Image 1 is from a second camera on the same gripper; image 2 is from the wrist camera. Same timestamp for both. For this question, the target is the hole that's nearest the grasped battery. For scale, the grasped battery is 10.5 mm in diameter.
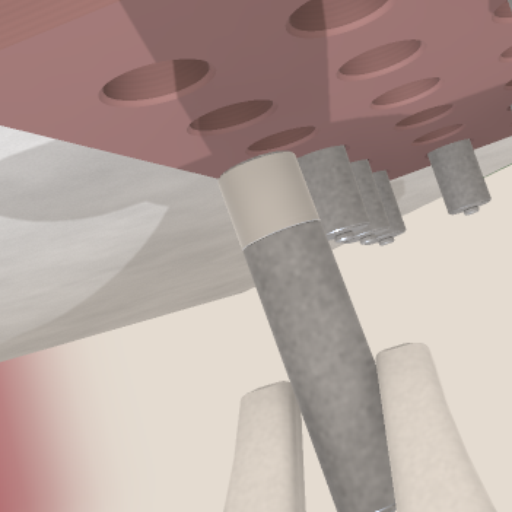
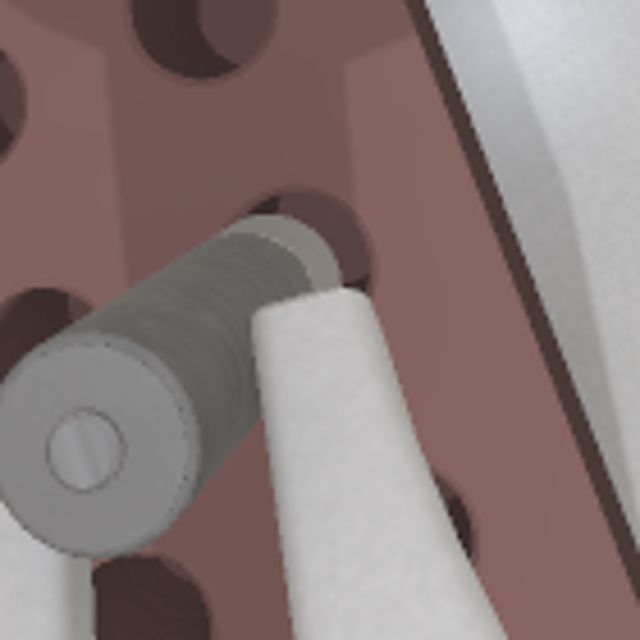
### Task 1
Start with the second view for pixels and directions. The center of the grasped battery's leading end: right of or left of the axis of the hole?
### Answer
Left
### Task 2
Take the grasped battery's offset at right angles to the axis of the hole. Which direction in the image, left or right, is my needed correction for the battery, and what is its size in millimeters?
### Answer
Right, 0.9 mm
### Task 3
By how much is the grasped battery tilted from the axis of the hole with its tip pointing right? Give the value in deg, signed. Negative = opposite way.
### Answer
3
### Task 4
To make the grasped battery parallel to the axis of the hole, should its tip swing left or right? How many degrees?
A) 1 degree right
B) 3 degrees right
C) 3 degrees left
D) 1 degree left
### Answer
C
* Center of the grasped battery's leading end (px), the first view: (255, 165)
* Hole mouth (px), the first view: (233, 118)
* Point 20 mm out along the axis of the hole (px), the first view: (277, 263)
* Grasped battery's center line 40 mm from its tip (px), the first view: (369, 469)
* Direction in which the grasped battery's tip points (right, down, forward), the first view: [-0.38, -0.91, 0.19]
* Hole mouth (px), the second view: (296, 267)
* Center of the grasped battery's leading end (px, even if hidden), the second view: (271, 287)
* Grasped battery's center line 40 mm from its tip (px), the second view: (113, 425)
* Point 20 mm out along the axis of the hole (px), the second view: (257, 312)
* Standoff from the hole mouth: 7.1 mm
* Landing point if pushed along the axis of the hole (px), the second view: (284, 272)
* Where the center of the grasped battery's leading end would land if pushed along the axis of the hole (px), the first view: (240, 115)
